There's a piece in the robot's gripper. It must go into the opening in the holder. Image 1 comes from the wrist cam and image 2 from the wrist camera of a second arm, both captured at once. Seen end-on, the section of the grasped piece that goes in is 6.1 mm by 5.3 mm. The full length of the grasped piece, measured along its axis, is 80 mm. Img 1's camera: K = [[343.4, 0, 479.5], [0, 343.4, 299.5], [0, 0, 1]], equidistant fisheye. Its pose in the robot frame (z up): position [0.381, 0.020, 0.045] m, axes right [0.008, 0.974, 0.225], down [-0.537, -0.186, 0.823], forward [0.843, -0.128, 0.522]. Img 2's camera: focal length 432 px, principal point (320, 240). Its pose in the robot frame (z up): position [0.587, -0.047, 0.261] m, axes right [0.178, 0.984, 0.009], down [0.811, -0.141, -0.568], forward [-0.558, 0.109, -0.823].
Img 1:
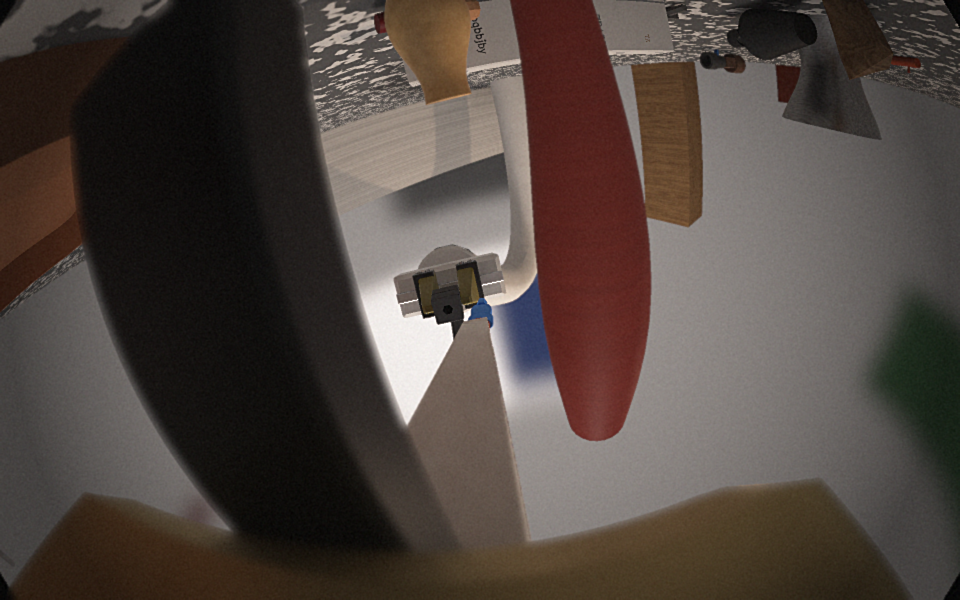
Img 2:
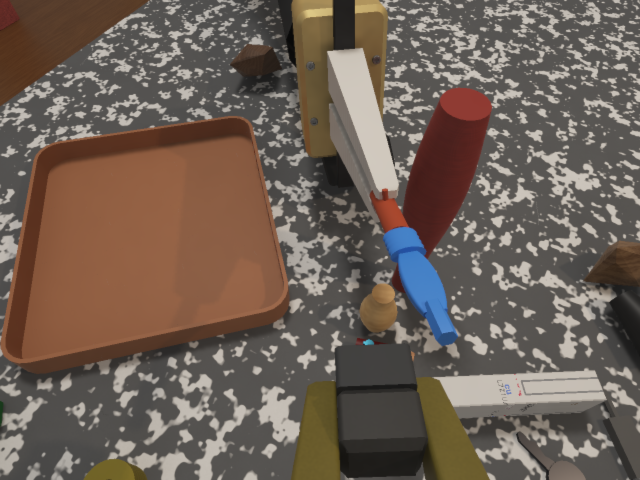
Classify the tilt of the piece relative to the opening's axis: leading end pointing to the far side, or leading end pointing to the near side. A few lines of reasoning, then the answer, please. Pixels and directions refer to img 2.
Leading end at (447, 338)
50 mm back along its center line: (398, 234)
If it were straight, that would be at (414, 219)
The difference has a component of 10.8 px to the far side
At about 2.1 px/mm, that's 10.8 / 2.1 = 5.1 mm
Its back end leans asin(5.1 / 50) = 6° that way, so its leading end points to the near side
Final answer: Near side
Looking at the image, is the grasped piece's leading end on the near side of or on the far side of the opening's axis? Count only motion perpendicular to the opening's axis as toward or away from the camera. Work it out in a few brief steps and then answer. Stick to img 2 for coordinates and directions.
Img 2: leading end at (447, 338), opening at (370, 363)
Img 1: leading end at (482, 302), opening at (447, 309)
Let g be the gap along the axis, d the offset away from img 2's camera, and s the offset to the right in img 2
s ≈ 20.3 mm
In img 2 it looks 4.4 mm out along the axis: 0.85 g - 0.52 d + 0.06 s = 4.4
In img 1 it looks -3.8 mm out along the axis: 0.32 g - 0.95 d - 0.01 s = -3.8
Solving: g = 7.6 mm, d = 6.4 mm
Final answer: Far side
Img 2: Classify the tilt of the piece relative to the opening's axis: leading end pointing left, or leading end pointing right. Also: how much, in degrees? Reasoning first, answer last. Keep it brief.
Leading end at (447, 338)
50 mm back along its center line: (398, 234)
If it were straight, that would be at (414, 219)
The difference has a component of 17.5 px left
At about 2.86 px/mm, that's 17.5 / 2.86 = 6.1 mm
Its back end leans asin(6.1 / 50) = 7° that way, so its leading end points right
Final answer: 7 degrees right
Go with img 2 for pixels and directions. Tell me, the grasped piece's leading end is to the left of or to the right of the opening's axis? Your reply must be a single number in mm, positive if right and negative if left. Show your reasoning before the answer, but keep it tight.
Leading end at (447, 338), opening at (370, 363)
Gap along the axis ≈ 7.9 mm
Pushed straight in, it lands at (454, 365)
Its miss has a component of 81.9 px right
Scale that way ≈ 4.04 px/mm
Offset = 81.9 / 4.04 = 20.3 mm
Final answer: +20.3
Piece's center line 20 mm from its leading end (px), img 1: (481, 310)
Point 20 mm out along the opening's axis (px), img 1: (448, 321)
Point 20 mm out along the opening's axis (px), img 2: (363, 301)
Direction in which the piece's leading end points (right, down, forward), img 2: [0.11, 0.56, -0.82]
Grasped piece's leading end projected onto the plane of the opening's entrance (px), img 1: (480, 298)
